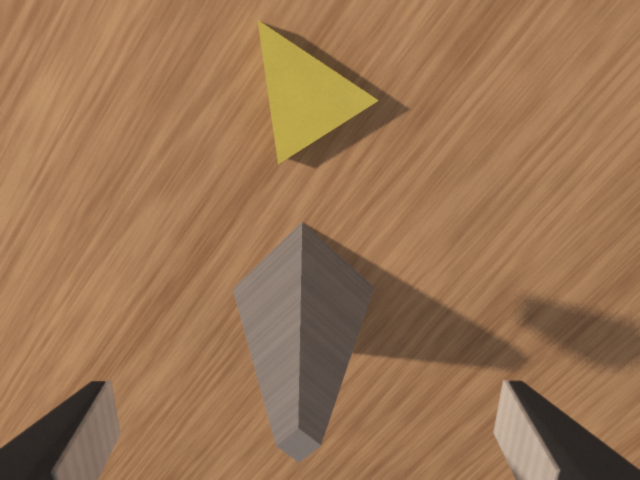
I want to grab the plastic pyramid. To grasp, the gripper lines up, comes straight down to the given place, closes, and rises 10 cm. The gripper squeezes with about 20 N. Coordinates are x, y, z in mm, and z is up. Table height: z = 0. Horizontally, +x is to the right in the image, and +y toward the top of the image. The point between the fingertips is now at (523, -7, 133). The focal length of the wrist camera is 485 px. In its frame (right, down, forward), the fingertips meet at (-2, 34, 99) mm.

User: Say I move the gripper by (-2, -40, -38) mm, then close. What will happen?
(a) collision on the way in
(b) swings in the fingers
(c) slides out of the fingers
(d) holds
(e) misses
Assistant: d
